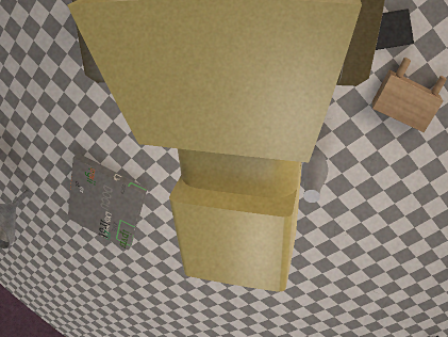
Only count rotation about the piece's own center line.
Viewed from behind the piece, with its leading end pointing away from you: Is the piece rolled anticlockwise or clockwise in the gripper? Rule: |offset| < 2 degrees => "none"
Clockwise

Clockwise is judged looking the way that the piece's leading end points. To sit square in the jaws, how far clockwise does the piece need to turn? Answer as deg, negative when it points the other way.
-14

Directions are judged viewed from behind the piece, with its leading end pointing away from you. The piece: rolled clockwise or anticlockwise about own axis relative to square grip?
Clockwise

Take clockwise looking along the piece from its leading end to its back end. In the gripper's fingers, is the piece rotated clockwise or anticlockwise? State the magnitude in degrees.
14 degrees anticlockwise
